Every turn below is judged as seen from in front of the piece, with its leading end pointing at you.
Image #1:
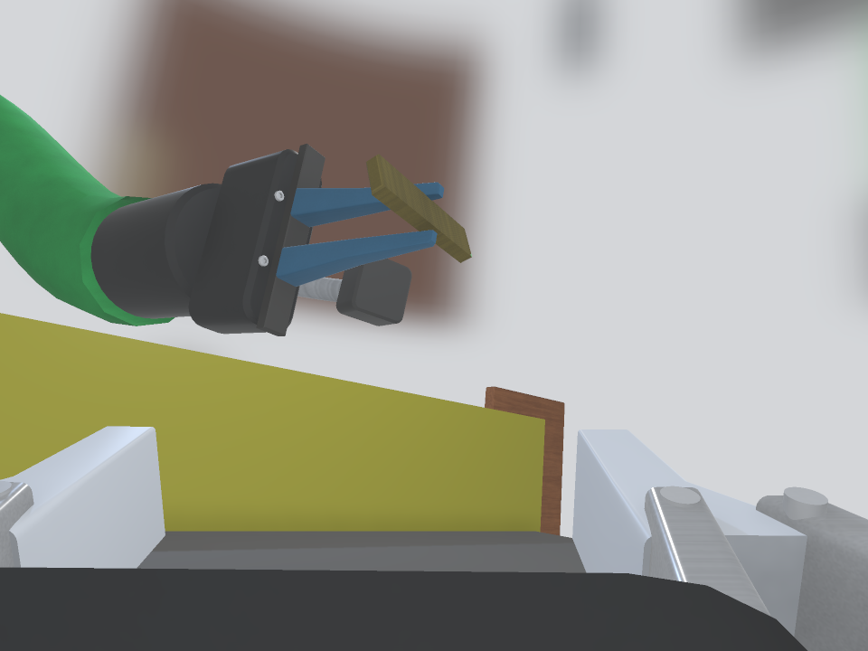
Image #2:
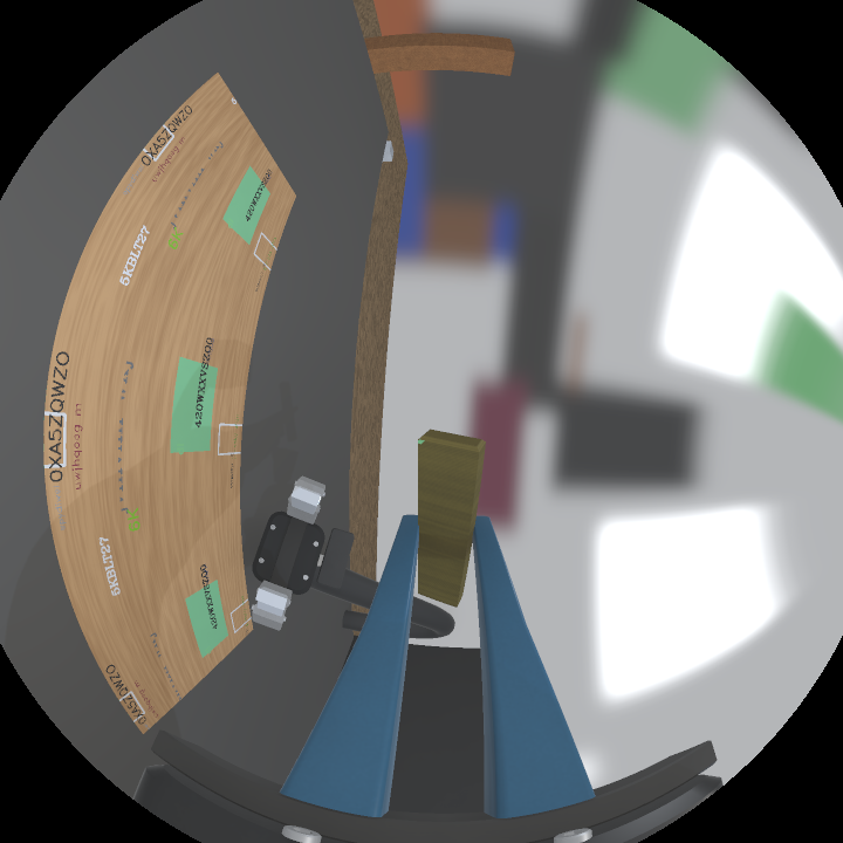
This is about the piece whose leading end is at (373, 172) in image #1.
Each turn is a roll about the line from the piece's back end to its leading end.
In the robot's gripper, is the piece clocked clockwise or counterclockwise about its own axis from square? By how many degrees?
22° counterclockwise
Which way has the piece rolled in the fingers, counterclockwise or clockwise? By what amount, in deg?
22° counterclockwise
